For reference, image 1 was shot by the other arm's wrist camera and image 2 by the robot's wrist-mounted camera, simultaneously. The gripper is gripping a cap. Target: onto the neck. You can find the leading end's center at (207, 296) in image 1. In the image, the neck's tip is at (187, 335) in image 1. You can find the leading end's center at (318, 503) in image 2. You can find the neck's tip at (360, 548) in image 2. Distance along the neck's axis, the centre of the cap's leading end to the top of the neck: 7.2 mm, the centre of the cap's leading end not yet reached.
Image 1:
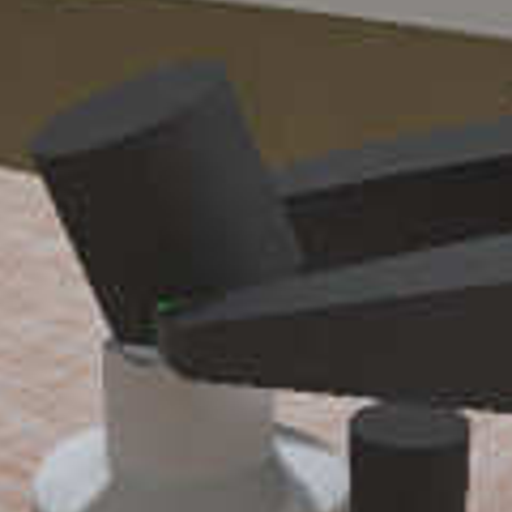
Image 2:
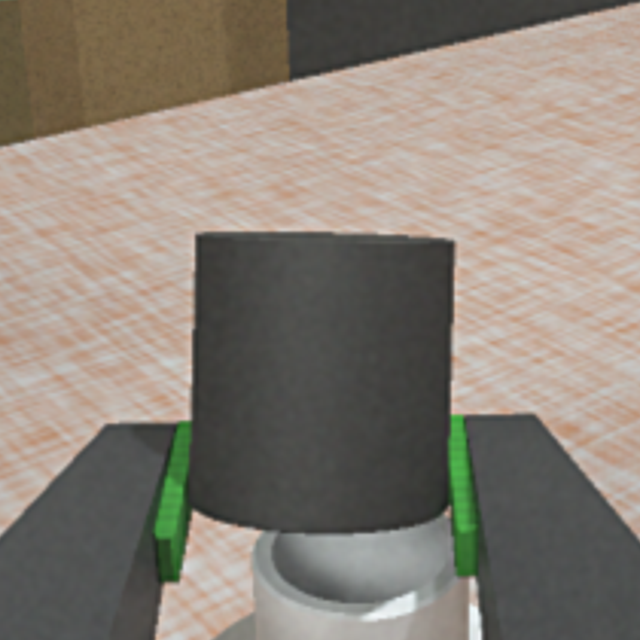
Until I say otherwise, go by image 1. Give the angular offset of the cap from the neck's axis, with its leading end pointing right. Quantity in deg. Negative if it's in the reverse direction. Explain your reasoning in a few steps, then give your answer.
Leading end at (207, 296)
20 mm back along its center line: (152, 168)
If it were straight, that would be at (204, 156)
The difference has a component of 51.6 px left
At about 7.4 px/mm, that's 51.6 / 7.4 = 7.0 mm
Its rear end leans asin(7.0 / 20) = 20° that way, so its leading end points right
=> 20
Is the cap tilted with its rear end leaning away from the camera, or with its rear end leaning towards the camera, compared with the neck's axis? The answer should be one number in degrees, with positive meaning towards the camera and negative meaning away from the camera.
2
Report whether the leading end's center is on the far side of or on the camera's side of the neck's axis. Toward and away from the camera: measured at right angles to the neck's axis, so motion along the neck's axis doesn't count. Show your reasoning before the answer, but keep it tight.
Image 1: leading end at (207, 296), neck at (187, 335)
Image 2: leading end at (318, 503), neck at (360, 548)
Let g be the gap along the axis, d the offset away from image 1's camera, and s the offset to the right in image 1
s ≈ 2.8 mm
In image 1 it looks 5.4 mm out along the axis: 0.94 g + 0.35 d = 5.4
In image 2 it looks -4.4 mm across the axis (right is positive): 0.96 d - 0.26 s = -4.4
Solving: g = 7.2 mm, d = -3.8 mm
=> Camera's side
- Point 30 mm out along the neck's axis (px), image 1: (182, 130)
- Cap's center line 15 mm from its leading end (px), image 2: (322, 367)
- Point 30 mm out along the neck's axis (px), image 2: (352, 308)
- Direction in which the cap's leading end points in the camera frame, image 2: [-0.03, 1.00, 0.00]
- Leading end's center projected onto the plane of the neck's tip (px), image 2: (320, 558)
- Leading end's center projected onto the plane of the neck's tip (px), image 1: (208, 344)
